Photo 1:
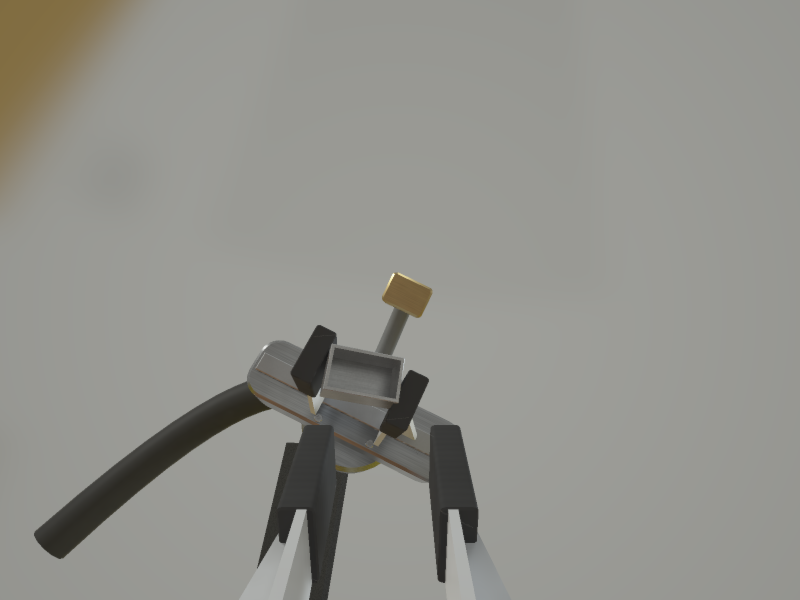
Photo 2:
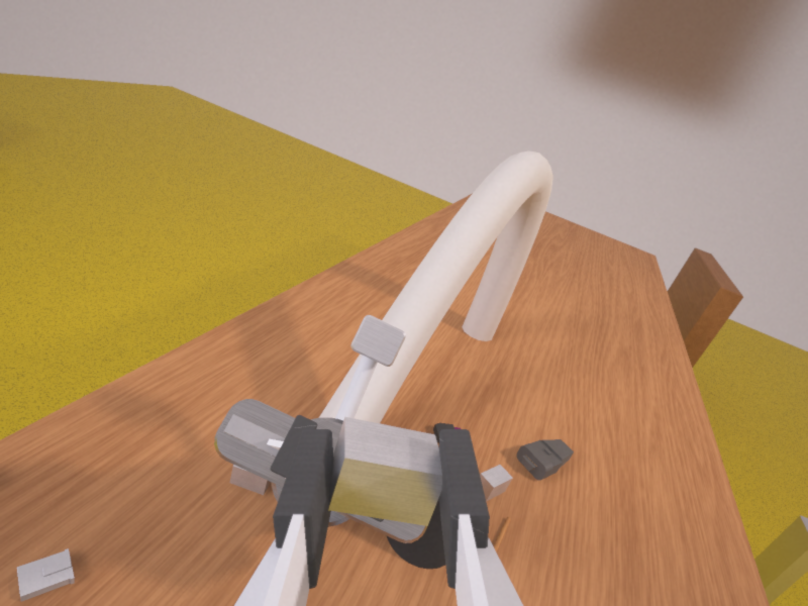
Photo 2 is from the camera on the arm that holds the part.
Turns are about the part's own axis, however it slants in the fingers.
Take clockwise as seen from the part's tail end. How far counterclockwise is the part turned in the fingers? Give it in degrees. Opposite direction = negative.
-17.1

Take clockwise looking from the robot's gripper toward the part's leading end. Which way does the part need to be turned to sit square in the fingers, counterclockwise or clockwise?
Counterclockwise

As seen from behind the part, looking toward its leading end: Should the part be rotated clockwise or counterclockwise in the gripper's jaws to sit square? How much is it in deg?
17.1° counterclockwise

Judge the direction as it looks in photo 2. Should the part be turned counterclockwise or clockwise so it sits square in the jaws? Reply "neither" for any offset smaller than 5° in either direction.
Counterclockwise

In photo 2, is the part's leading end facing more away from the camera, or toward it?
Away
